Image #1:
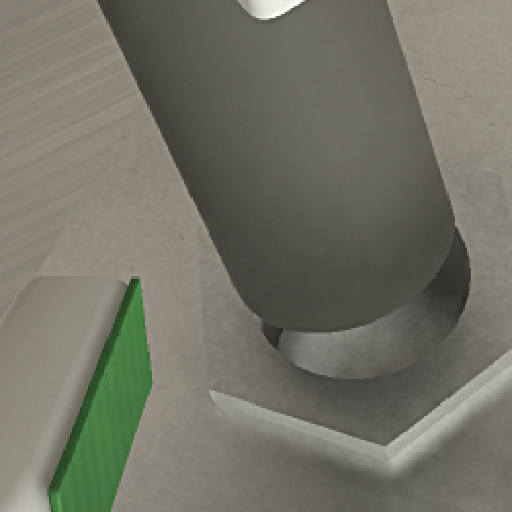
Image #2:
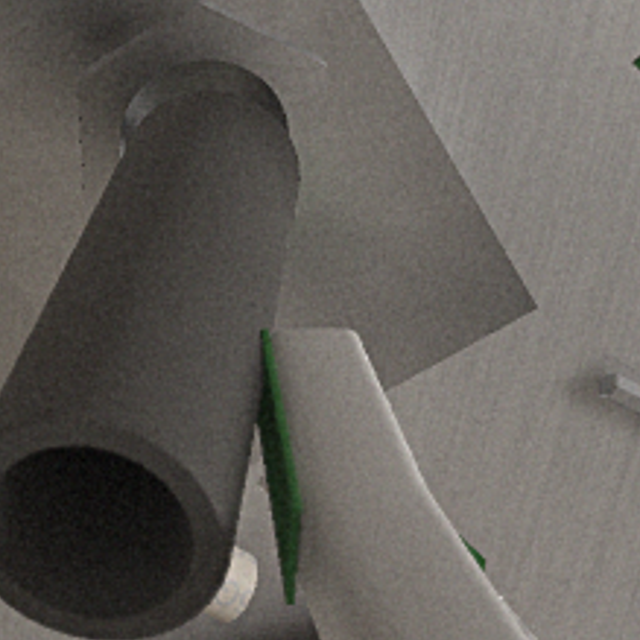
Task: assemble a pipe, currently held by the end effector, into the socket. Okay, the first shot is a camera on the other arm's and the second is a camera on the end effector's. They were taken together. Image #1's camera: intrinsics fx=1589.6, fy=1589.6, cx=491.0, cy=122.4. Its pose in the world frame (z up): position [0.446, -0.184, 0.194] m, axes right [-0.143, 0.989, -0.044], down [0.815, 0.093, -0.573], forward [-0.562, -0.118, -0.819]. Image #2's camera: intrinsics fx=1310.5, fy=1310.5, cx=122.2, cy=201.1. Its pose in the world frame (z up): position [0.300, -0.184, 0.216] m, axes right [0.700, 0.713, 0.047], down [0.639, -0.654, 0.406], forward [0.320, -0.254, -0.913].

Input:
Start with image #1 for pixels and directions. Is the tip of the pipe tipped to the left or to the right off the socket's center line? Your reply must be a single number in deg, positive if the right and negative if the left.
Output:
6
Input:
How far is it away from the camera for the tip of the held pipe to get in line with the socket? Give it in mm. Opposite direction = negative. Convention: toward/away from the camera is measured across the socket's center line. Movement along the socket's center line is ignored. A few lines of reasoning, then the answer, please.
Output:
Image #1: tip at (342, 241), socket at (360, 278)
Image #2: tip at (211, 173), socket at (204, 141)
Let g be the gap along the axis, d the offset away from image #1's camera, and s the offset to the right in image #1
s ≈ -1.0 mm
In image #1 it looks 4.2 mm out along the axis: 0.5 g + 0.86 d = 4.2
In image #2 it looks 4.5 mm out along the axis: 0.38 g - 0.59 d - 0.71 s = 4.5
Solving: g = 9.2 mm, d = -0.5 mm
Answer: 0.5
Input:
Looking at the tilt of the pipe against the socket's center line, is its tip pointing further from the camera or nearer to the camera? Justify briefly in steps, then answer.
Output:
Tip at (342, 241)
20 mm back along its center line: (289, 106)
If it were straight, that would be at (316, 134)
The difference has a component of 36.3 px further from the camera
At about 8.37 px/mm, that's 36.3 / 8.37 = 4.3 mm
Its tail end leans asin(4.3 / 20) = 12° that way, so its tip points nearer to the camera
Answer: nearer
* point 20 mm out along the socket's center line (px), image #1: (338, 180)
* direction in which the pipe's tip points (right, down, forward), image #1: [0.19, 0.70, 0.68]
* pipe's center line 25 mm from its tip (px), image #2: (184, 253)
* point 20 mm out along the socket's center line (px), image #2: (220, 197)
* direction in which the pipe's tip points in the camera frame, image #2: [0.19, -0.41, 0.89]
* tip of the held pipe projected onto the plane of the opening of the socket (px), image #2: (204, 149)
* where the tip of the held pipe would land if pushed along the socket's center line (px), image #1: (352, 284)
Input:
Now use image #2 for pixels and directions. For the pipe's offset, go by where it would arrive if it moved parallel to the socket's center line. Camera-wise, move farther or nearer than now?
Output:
Nearer
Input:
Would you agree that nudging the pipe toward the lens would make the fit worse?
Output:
No
